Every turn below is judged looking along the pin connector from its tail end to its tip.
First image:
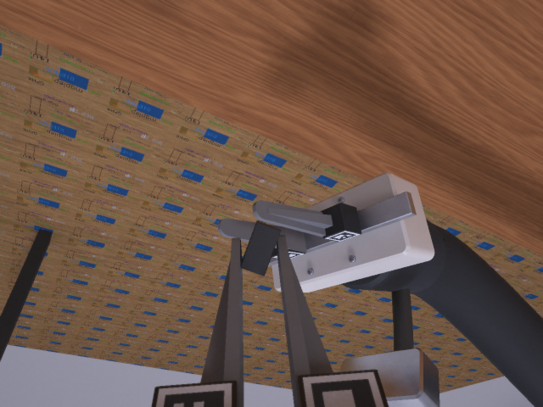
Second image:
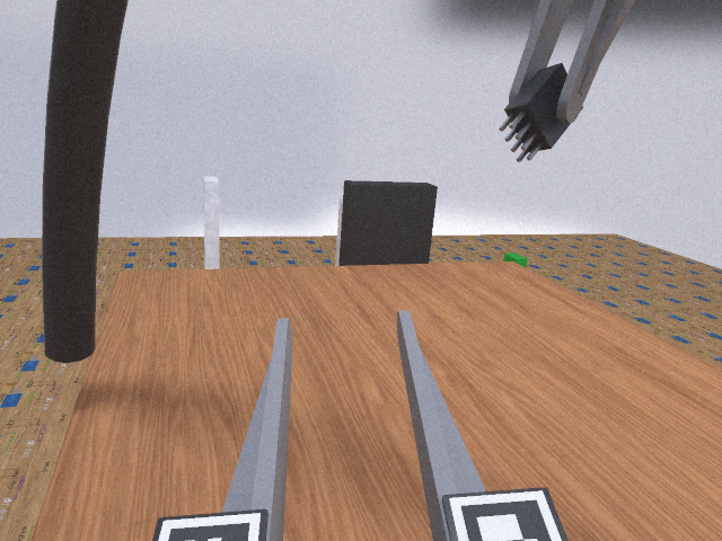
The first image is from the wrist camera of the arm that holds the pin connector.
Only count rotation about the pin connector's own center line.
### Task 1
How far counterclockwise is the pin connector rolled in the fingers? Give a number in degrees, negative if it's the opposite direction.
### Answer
-24
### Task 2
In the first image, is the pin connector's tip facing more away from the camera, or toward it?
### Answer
away
